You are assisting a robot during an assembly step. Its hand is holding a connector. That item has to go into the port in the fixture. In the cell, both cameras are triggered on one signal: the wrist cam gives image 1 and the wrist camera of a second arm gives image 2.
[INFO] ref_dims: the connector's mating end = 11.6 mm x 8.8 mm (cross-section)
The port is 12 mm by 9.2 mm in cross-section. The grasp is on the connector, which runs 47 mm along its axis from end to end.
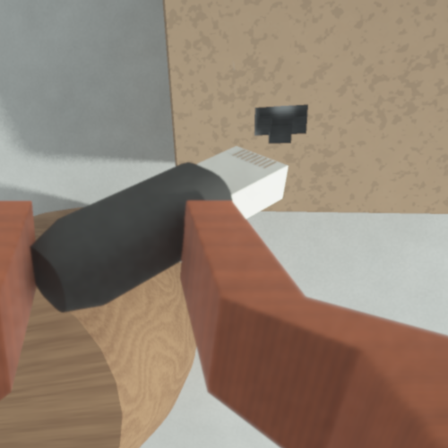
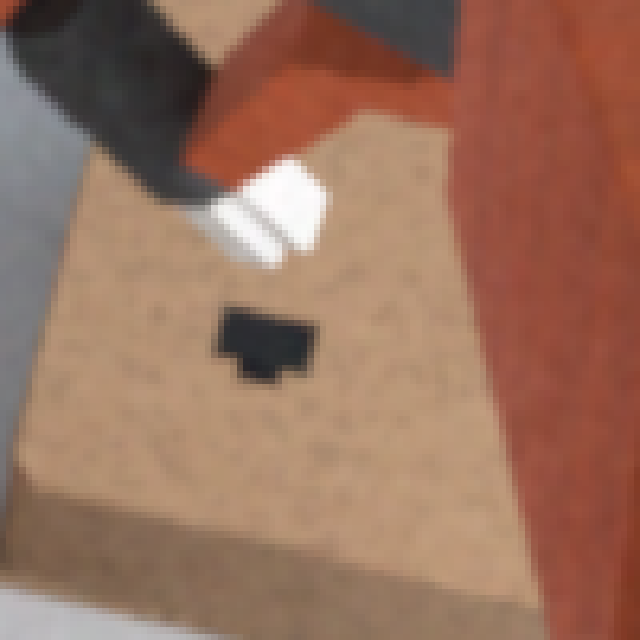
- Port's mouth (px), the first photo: [280, 120]
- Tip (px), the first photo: [259, 171]
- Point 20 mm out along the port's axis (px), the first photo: [276, 148]
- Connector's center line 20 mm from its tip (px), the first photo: [182, 210]
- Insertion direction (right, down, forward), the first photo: [0.33, -0.52, 0.79]
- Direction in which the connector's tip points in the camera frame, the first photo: [0.79, -0.41, 0.45]
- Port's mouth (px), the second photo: [265, 340]
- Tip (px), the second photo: [272, 220]
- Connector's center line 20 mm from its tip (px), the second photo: [182, 132]
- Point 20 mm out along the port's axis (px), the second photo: [282, 273]
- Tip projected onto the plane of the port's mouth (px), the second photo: [246, 334]
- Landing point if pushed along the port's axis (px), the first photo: [269, 120]
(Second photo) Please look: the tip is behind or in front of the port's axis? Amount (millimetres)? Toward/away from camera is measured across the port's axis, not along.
0 mm
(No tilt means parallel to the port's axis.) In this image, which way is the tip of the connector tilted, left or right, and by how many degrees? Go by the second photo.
Right, 33.9 degrees
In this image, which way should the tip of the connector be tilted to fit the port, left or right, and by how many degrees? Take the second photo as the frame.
Left, 33.9 degrees
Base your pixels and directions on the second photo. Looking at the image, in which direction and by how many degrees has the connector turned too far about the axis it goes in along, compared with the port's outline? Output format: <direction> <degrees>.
clockwise 8.2
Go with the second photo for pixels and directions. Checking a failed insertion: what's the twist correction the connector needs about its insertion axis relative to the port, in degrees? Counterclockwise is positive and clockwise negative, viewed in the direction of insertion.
8.2°
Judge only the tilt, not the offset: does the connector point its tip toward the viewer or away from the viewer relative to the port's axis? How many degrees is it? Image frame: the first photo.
6.0° toward
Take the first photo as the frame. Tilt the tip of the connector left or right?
Left
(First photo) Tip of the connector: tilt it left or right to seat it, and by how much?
Left by 33.5°
